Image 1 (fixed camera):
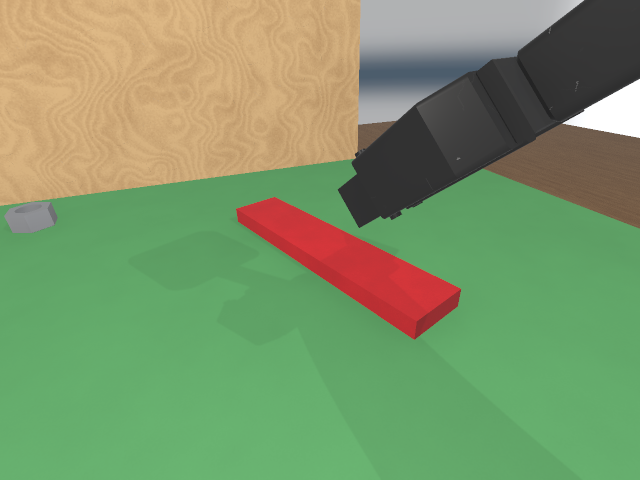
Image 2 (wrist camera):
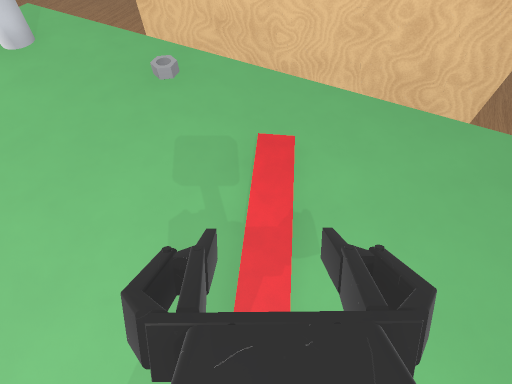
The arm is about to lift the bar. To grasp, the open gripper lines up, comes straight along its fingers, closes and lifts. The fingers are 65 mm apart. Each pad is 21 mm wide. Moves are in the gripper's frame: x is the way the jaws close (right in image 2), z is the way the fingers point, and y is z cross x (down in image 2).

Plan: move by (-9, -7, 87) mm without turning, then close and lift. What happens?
A finger hits the bar on the way in.

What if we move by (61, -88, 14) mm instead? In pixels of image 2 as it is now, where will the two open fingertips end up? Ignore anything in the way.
(316, 96) and (425, 96)

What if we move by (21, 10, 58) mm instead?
(251, 225) and (329, 224)
